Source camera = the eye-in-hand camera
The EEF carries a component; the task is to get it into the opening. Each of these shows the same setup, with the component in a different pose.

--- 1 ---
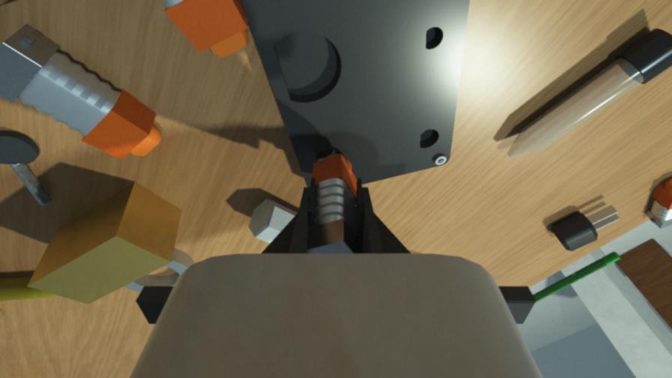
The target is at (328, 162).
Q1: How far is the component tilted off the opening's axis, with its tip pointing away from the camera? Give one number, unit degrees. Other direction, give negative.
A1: 0

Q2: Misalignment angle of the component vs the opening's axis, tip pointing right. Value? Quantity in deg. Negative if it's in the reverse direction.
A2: 10

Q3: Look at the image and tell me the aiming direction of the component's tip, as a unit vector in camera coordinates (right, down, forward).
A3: [0.00, -0.75, 0.66]

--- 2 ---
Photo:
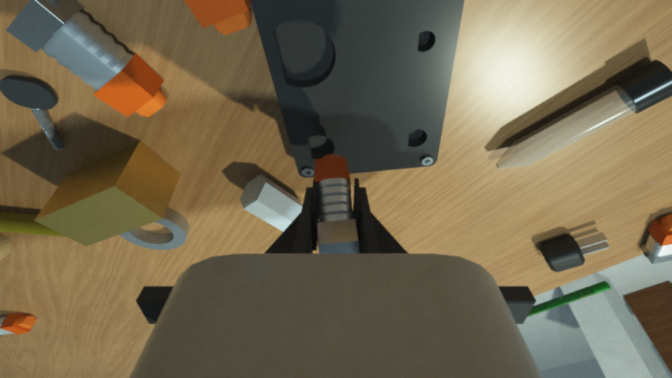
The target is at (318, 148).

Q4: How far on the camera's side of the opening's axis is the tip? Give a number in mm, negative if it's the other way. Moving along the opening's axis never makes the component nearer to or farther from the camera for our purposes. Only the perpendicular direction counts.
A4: 1.2

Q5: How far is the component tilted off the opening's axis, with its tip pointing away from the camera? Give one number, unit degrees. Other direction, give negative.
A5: 1

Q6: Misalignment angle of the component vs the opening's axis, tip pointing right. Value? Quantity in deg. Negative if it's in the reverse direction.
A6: -3

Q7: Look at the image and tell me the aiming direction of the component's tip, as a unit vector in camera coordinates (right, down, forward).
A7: [-0.07, -0.74, 0.67]

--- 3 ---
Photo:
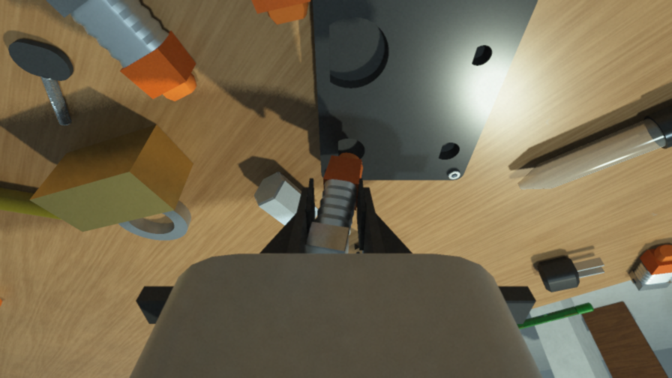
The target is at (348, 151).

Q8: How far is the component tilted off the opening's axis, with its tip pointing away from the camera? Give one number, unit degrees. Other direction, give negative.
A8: -3

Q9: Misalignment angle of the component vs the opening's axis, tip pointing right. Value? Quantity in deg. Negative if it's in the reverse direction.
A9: 11

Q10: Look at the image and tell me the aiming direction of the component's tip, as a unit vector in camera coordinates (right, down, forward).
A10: [0.19, -0.78, 0.59]

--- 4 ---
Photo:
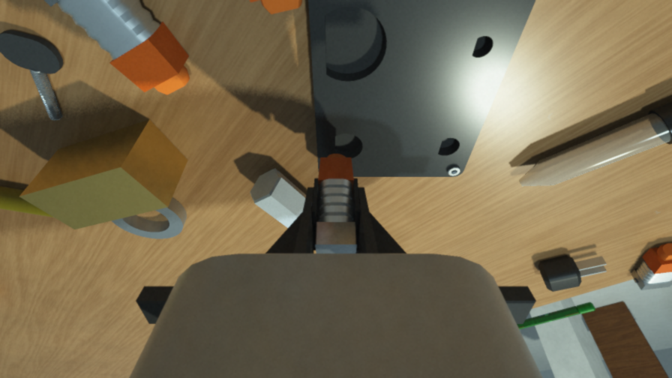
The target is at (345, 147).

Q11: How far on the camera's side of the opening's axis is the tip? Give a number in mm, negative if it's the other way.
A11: -4.9

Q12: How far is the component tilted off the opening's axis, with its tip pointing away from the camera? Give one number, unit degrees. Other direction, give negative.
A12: 0

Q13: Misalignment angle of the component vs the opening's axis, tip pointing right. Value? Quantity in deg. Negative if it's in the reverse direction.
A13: 0

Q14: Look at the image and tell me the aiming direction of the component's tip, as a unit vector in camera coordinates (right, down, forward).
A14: [0.00, -0.76, 0.66]

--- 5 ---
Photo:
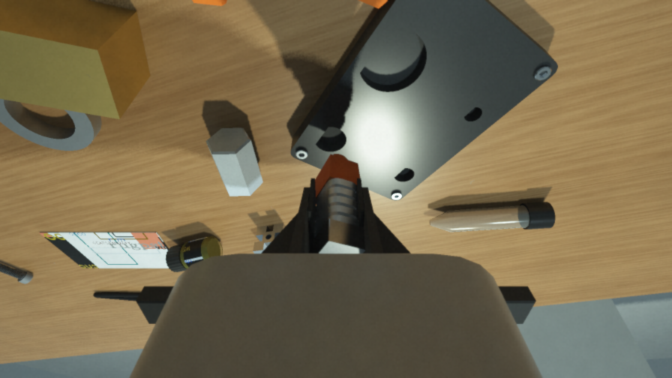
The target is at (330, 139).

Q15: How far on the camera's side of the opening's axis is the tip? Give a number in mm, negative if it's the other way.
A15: -1.9

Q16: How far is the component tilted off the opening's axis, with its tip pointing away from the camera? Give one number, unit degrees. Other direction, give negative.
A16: 0

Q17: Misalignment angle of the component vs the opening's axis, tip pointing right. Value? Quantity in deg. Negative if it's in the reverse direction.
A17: 0

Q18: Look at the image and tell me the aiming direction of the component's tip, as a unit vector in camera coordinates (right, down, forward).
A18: [0.00, -0.75, 0.66]

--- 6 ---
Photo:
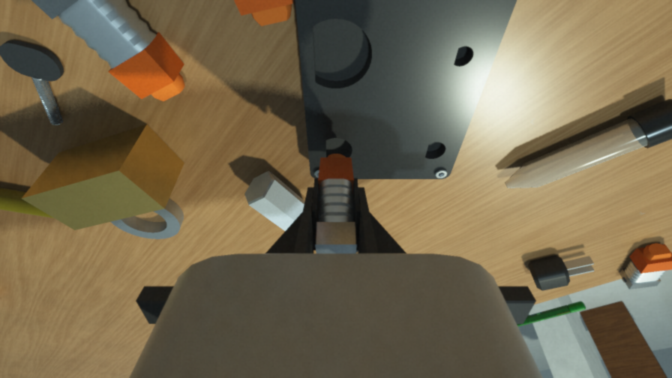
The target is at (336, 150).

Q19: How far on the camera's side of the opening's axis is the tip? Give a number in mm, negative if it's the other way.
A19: 0.0

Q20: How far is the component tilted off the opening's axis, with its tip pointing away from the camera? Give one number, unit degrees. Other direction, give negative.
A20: 0

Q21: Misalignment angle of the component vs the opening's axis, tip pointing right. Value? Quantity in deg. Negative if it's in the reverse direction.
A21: 0

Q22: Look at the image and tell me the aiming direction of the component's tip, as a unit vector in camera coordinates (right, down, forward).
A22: [0.00, -0.75, 0.66]

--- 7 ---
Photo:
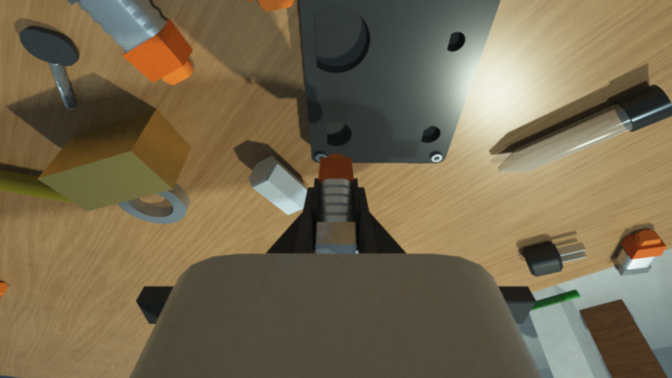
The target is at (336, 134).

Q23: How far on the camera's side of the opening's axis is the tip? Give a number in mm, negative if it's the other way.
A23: 0.0

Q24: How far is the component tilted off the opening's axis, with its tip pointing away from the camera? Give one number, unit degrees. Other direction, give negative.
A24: 0

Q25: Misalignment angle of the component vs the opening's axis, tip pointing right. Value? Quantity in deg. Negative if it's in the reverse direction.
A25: 0

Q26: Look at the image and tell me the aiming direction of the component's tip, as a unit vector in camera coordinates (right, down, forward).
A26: [0.00, -0.75, 0.66]

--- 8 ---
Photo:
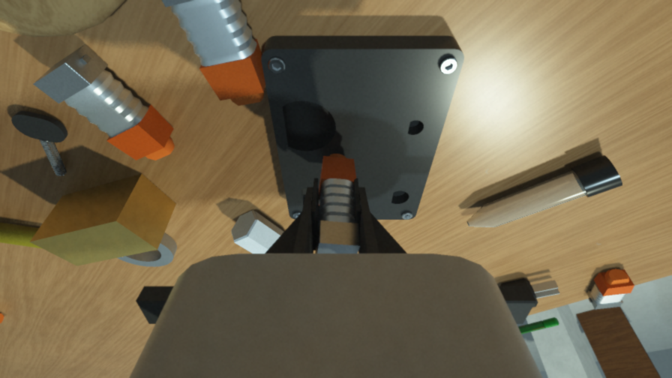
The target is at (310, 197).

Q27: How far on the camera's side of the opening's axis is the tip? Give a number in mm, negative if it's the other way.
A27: 29.8

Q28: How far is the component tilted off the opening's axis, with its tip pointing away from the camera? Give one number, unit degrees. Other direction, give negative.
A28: 0

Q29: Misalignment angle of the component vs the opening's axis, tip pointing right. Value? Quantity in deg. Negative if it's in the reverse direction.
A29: 0

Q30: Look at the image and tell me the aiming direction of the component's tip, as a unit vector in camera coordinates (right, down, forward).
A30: [0.00, -0.75, 0.66]
